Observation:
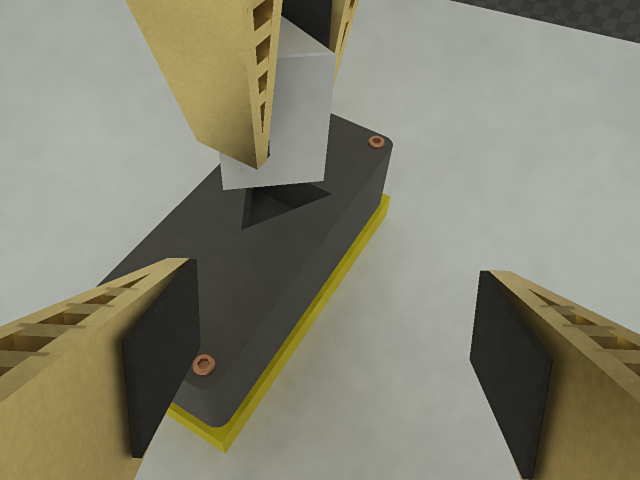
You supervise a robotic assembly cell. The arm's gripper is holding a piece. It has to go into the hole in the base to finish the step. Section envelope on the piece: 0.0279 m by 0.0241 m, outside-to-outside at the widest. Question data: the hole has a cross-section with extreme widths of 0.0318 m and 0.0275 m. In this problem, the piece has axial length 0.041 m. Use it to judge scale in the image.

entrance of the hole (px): (274, 191)
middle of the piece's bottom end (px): (270, 166)
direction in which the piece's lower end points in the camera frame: [-0.06, 0.62, 0.79]
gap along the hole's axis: 17.1 mm
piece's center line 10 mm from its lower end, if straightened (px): (269, 140)
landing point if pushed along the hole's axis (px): (271, 204)
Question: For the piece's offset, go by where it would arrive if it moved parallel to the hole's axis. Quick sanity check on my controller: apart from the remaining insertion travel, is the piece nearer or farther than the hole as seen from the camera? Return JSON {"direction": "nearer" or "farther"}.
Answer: {"direction": "nearer"}
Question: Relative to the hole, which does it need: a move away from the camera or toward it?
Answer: away
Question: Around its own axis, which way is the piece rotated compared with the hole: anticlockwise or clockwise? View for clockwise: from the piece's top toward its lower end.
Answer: clockwise
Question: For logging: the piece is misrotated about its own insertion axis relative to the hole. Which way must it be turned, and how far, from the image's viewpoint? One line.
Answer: counterclockwise 19 degrees
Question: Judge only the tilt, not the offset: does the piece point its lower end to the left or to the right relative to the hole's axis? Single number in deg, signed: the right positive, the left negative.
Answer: -1
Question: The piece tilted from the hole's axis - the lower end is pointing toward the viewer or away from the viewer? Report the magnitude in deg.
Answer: 1° toward
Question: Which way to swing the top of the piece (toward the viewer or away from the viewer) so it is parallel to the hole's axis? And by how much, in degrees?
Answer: 1° toward
